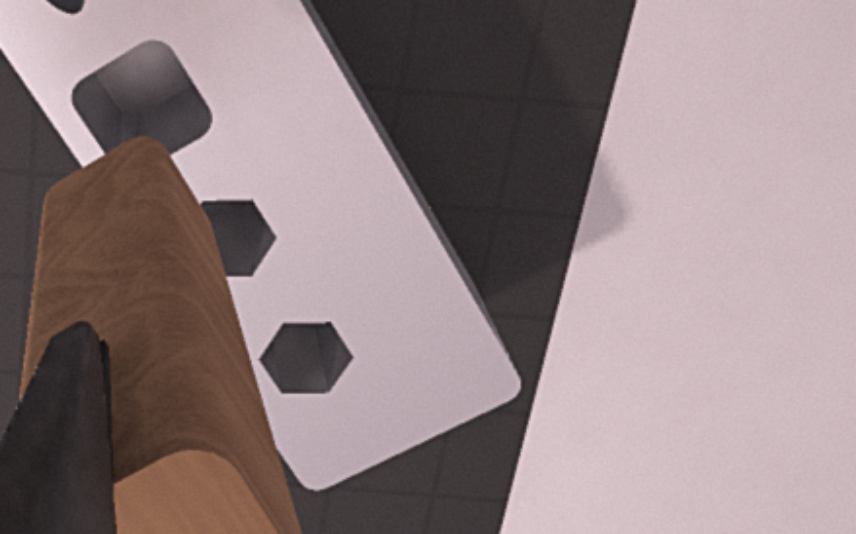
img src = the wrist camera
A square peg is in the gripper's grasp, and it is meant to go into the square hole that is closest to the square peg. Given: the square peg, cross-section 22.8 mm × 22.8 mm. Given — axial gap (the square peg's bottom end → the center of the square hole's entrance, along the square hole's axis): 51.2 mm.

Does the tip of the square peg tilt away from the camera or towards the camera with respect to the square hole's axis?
Away

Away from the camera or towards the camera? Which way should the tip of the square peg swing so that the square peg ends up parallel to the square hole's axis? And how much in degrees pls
Towards, 7°

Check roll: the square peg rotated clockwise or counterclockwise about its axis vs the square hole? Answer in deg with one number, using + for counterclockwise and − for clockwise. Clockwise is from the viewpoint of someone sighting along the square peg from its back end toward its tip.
-1

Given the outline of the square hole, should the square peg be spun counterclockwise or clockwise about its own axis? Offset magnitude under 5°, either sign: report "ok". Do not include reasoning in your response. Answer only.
ok

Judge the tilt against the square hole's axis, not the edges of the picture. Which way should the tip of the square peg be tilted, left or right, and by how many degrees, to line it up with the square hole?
Right, 3 degrees

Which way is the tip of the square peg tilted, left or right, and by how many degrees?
Left, 3 degrees

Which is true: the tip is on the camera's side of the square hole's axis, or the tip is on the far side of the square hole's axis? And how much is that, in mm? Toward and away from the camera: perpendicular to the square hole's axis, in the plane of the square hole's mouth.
Far side, 1 mm

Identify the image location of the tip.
(128, 218)

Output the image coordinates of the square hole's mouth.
(141, 108)

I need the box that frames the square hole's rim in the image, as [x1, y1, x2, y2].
[61, 30, 221, 182]

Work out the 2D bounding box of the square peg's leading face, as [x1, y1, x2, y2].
[33, 126, 221, 306]

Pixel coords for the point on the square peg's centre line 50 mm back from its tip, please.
(138, 333)

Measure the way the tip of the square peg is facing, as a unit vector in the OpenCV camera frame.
[-0.01, -0.32, 0.95]

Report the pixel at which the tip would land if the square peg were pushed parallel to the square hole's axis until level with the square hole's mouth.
(133, 113)

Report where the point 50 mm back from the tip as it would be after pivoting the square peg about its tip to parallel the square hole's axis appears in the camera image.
(119, 375)
